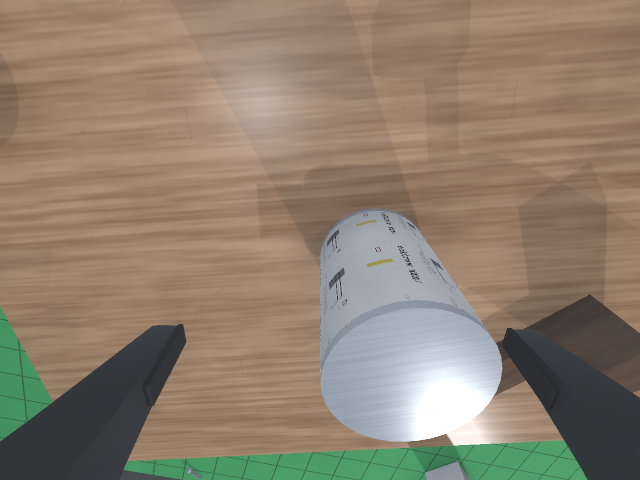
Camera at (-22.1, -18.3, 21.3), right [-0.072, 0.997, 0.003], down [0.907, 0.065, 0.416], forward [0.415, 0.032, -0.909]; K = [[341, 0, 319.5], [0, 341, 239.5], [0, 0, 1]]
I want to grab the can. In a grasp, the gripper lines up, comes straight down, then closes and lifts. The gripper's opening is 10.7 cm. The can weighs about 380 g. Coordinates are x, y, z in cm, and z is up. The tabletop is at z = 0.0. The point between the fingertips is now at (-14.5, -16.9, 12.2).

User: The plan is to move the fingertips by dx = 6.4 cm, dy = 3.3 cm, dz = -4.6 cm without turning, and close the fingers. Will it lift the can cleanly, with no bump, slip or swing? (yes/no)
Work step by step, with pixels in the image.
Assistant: Open fingertips: (288, 374) and (486, 376)
Their height above the table: 7.6 cm
Way in: clear.
The fingers overlap it by 3.4 cm from their tips.
They meet a corner or a slope.
That's too steep for friction to hold.
Answer: no

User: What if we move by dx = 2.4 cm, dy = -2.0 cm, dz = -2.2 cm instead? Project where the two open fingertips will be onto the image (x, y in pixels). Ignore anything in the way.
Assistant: (161, 340) and (414, 343)

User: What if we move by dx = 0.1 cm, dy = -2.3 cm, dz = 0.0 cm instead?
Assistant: (115, 331) and (434, 335)
